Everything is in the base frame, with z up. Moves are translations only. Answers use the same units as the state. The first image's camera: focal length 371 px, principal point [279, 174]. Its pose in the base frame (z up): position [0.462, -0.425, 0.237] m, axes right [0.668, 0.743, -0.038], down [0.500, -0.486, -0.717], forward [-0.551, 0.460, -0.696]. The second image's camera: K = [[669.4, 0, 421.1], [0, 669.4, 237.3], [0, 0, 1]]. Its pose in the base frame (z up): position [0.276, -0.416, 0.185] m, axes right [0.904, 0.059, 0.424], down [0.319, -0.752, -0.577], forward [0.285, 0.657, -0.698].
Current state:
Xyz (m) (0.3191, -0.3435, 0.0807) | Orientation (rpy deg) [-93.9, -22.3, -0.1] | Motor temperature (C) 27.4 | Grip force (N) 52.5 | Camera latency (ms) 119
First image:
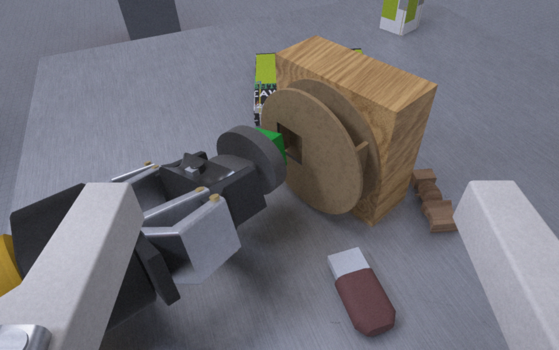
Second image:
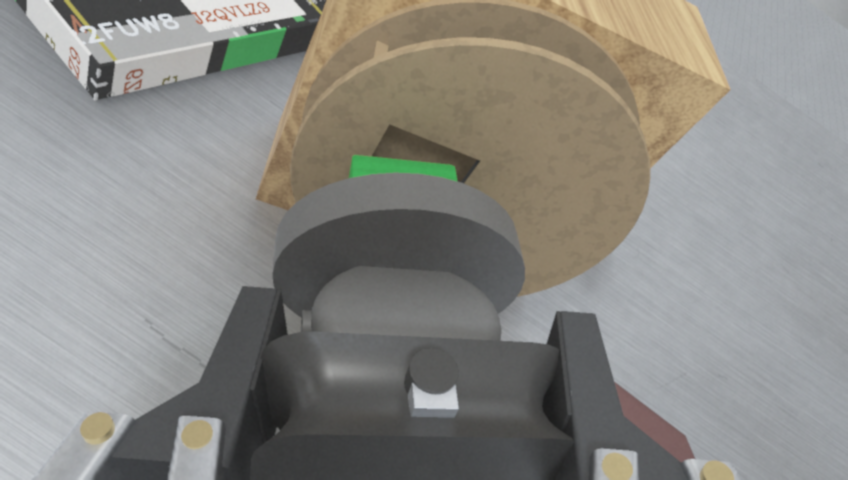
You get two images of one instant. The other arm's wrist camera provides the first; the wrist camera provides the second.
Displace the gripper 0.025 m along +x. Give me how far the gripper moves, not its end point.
(0.0250, 0.0000, 0.0000)
